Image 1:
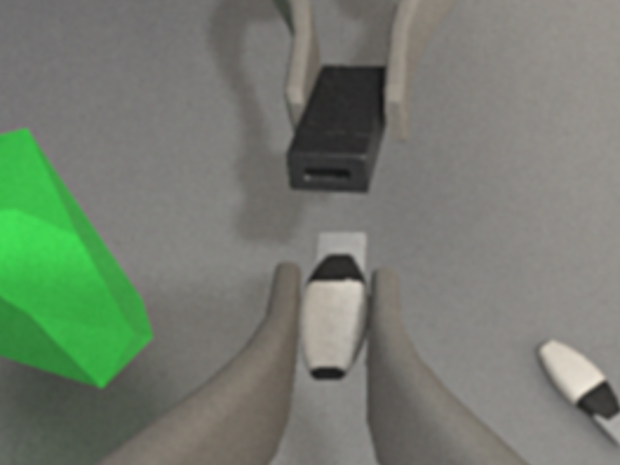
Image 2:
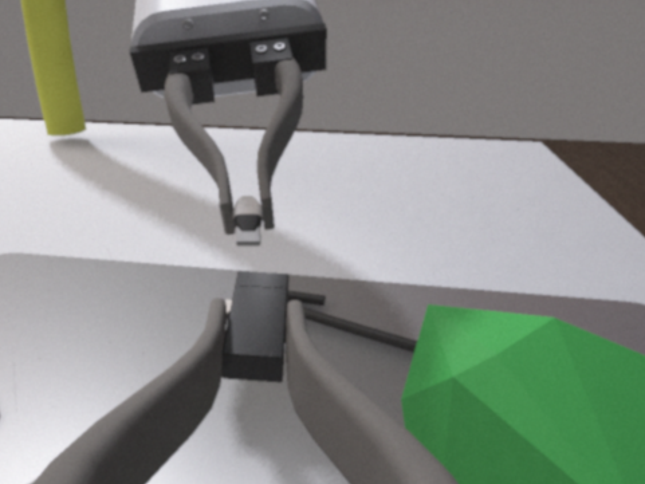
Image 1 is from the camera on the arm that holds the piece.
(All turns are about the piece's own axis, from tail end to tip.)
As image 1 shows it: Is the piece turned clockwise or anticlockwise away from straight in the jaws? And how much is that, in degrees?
7 deg anticlockwise
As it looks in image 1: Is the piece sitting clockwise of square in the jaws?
No
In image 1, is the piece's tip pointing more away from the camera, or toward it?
Away
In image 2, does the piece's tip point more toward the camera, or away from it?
Toward
